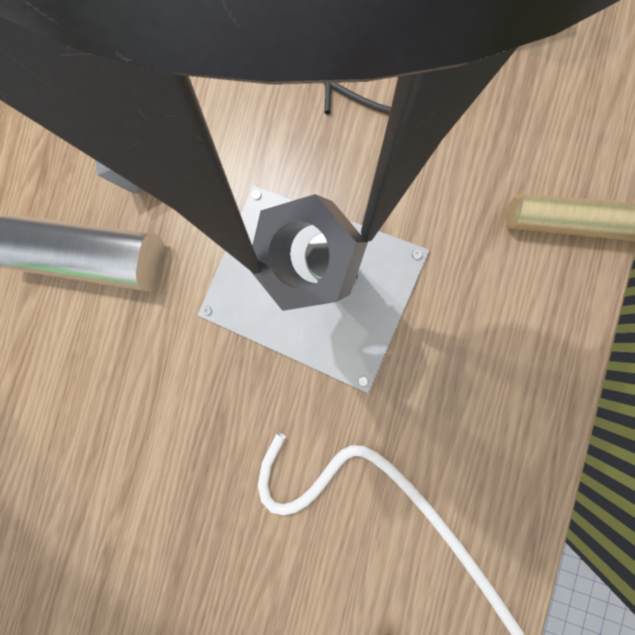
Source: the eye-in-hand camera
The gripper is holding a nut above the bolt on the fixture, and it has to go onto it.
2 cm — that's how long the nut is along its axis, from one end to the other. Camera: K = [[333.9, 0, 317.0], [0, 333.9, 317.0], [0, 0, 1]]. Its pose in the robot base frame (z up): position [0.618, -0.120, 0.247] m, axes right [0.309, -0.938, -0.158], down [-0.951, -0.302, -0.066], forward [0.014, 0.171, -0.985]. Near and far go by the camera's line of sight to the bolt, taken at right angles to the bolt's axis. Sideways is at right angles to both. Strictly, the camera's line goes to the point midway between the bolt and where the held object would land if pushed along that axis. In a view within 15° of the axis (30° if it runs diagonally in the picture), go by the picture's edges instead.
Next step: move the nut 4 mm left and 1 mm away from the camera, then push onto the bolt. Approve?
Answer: No. That move goes the wrong way. Tilt the nut's upper end 17° right and 8° away from the camera, pivoting on its bottom. Move the nut 4 mm right and 1 mm away from the camera. Then push it straight on.
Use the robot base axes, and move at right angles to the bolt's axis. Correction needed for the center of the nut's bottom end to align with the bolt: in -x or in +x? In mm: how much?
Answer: +x, 4 mm
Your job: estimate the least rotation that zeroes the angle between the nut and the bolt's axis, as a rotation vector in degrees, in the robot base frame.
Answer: [6, 18, 0]
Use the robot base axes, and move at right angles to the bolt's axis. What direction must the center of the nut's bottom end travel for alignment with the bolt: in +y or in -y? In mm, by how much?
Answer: -y, 2 mm
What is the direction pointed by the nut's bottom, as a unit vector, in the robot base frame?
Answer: [0.31, -0.10, -0.95]
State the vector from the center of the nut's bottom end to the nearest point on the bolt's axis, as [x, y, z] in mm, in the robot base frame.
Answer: [4.0, -2.2, 0.0]
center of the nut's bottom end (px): (316, 254)
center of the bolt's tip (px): (328, 255)
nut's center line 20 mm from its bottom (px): (298, 255)
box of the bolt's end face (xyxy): [305, 231, 352, 278]
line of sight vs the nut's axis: 20°
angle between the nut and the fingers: 34°
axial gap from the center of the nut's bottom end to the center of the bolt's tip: 14 mm
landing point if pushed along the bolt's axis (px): (321, 261)
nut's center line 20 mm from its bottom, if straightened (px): (308, 240)
